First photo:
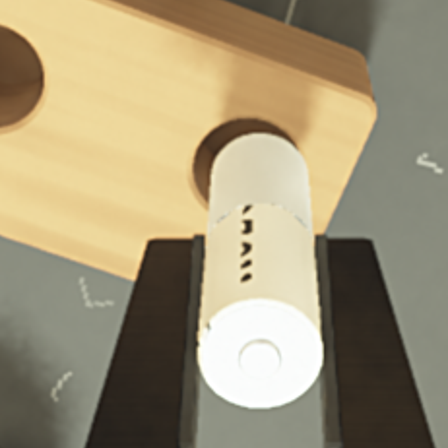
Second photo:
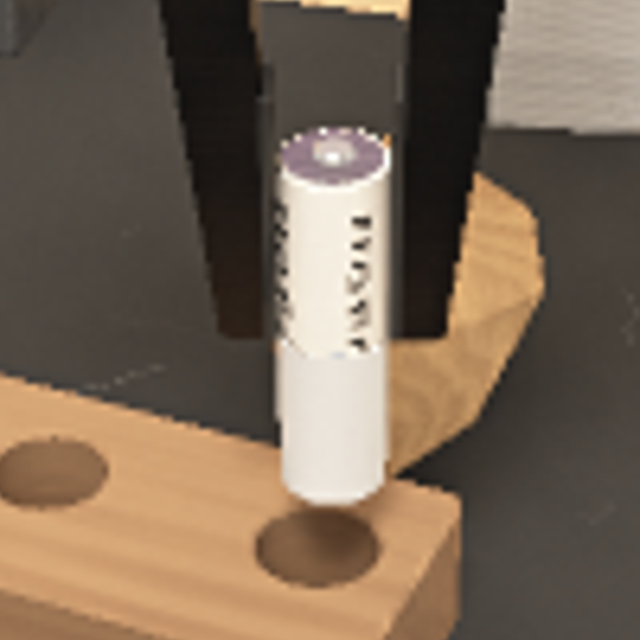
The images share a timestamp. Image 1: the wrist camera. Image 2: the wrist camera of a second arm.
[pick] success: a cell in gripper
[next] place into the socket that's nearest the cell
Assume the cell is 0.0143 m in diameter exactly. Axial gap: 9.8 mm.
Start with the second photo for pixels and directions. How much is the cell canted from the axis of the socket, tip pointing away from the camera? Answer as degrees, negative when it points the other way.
0.0
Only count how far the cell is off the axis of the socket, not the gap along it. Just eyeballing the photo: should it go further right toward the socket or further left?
It should go further left.
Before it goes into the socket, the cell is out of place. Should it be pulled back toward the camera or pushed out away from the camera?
Pulled back
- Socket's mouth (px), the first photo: (247, 171)
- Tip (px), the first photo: (259, 177)
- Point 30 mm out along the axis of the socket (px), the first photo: (245, 260)
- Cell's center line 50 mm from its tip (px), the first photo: (259, 355)
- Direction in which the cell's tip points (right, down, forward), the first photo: [0.00, -0.38, 0.93]
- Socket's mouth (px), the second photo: (317, 543)
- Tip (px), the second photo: (332, 472)
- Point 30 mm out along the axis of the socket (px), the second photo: (317, 367)
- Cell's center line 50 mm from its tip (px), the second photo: (333, 156)
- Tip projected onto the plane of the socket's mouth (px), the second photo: (332, 527)
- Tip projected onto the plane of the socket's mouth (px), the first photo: (259, 151)
